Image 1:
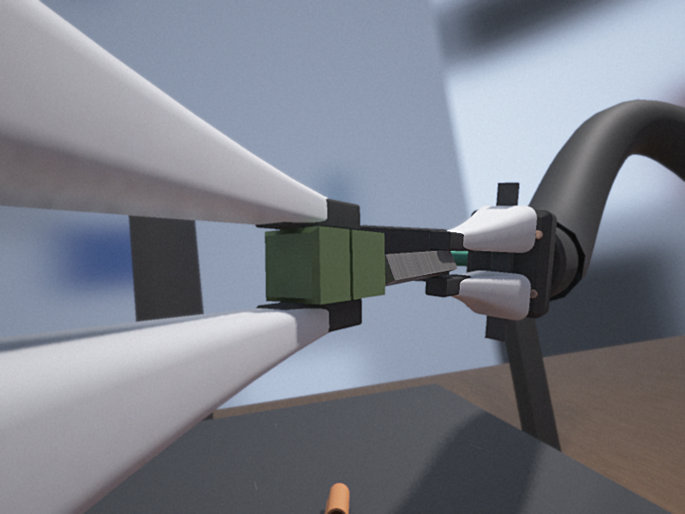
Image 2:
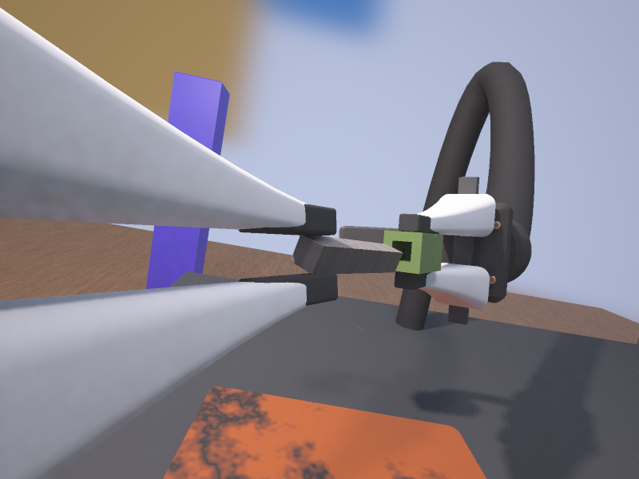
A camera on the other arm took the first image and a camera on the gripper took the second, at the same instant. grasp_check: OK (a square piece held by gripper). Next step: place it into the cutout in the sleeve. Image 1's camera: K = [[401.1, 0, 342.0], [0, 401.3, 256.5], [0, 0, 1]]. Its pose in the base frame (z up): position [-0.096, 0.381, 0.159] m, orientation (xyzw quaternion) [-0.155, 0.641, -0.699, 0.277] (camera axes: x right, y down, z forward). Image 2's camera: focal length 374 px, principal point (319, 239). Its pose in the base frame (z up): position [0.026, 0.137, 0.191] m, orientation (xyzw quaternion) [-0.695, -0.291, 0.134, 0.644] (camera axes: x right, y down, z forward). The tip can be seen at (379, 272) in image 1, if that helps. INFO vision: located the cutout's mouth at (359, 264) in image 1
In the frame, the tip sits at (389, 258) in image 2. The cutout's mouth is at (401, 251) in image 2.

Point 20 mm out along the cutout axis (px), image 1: (392, 263)
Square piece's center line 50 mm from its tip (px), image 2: (317, 254)
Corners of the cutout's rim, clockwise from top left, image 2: (392, 240), (412, 242), (410, 262), (391, 260)
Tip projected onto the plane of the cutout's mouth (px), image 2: (401, 257)
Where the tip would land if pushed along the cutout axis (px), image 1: (358, 273)
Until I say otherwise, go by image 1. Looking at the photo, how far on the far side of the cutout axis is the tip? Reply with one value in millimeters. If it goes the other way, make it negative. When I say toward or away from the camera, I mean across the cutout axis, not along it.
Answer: 0.3
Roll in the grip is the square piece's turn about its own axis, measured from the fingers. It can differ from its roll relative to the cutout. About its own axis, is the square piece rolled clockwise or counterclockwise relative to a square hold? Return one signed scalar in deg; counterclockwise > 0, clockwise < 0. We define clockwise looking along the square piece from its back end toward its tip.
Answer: -26
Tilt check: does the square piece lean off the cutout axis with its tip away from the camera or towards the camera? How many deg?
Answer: 0 degrees
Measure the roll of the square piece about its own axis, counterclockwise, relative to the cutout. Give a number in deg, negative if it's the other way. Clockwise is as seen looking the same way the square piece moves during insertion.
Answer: -20
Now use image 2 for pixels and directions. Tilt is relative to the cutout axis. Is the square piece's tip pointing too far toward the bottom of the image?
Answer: Yes
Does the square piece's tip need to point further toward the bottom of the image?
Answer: No
